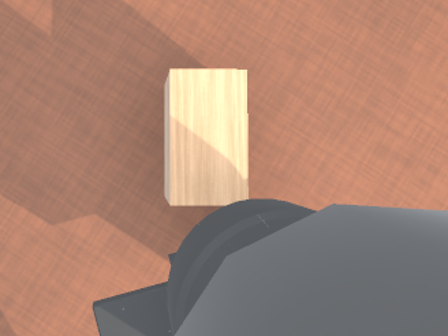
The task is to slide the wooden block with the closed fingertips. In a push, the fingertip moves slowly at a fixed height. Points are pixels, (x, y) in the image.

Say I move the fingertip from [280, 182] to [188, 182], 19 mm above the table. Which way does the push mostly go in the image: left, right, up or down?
left

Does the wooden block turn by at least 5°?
Yes
